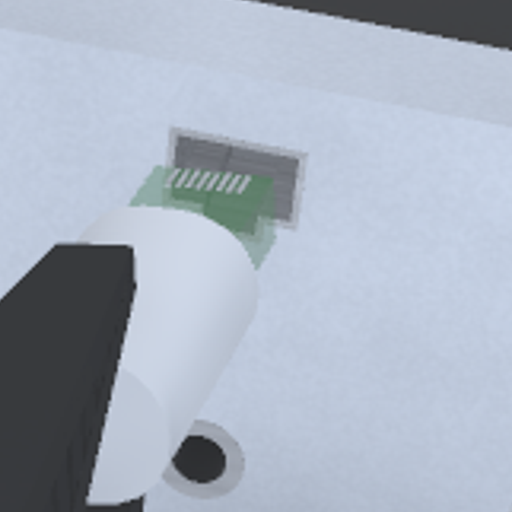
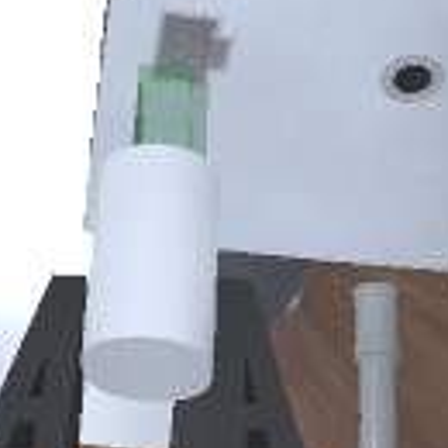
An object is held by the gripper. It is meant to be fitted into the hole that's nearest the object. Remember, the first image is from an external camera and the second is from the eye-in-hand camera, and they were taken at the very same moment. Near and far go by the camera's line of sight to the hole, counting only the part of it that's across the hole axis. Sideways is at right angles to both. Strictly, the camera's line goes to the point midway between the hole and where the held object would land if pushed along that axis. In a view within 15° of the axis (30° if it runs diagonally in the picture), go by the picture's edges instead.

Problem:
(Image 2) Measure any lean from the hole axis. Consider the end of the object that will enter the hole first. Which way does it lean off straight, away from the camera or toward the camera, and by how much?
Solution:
Toward the camera, 5°

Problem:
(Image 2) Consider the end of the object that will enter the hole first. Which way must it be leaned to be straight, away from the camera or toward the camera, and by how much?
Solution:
Away from the camera, 5°

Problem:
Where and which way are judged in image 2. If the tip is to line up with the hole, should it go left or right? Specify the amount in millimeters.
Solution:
Right, 2.1 mm

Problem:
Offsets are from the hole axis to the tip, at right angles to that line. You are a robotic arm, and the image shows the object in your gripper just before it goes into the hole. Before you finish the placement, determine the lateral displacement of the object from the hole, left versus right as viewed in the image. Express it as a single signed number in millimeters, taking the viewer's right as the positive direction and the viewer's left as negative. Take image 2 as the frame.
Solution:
-2.1 mm

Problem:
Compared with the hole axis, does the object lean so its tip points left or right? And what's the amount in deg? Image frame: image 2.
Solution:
0 degrees

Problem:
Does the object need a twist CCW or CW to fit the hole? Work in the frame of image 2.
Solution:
It needs a 9° twist CW.
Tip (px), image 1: [216, 201]
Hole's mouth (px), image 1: [233, 178]
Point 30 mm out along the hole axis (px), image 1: [164, 334]
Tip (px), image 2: [166, 91]
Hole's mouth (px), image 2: [185, 49]
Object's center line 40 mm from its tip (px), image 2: [147, 362]
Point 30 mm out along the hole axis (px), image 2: [175, 217]
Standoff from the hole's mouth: 8.7 mm
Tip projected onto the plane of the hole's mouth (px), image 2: [170, 47]
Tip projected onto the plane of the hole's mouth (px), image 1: [235, 159]
